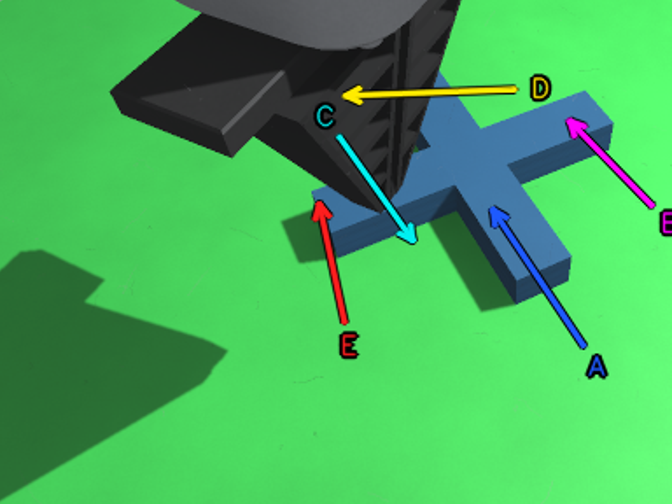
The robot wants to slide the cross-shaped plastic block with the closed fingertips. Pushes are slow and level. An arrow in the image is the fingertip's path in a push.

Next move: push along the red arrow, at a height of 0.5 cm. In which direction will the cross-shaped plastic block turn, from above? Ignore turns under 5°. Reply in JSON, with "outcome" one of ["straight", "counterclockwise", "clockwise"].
{"outcome": "clockwise"}
